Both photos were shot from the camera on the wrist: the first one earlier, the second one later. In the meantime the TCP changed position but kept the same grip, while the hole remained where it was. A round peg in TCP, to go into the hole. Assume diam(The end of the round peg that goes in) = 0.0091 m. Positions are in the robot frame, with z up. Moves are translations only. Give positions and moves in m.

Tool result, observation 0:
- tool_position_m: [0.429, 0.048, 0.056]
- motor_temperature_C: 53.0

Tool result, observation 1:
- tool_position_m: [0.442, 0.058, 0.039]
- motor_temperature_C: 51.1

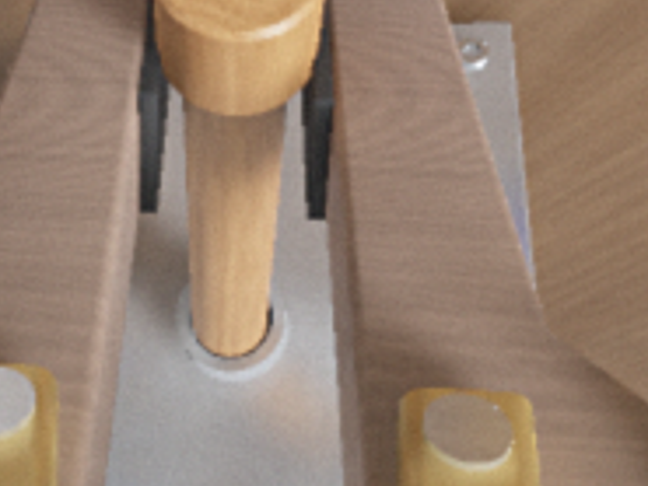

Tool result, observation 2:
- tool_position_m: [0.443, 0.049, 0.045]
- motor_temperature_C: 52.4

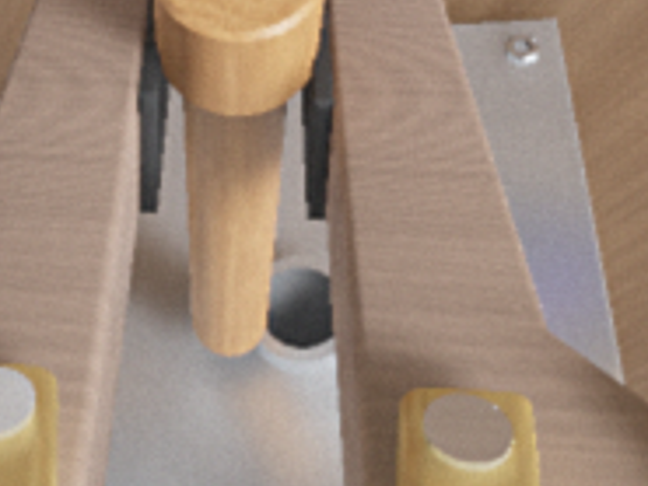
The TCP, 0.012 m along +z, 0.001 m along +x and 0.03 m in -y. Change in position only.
[0.001, -0.030, 0.012]

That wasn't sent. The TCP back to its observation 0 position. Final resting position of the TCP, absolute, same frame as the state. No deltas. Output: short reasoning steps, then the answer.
Now at [0.443, 0.049, 0.045]
Move by [-0.014, -0.001, 0.011]
x: 0.443 - 0.014 = 0.429
y: 0.049 - 0.001 = 0.048
z: 0.045 + 0.011 = 0.056
Final answer: [0.429, 0.048, 0.056]
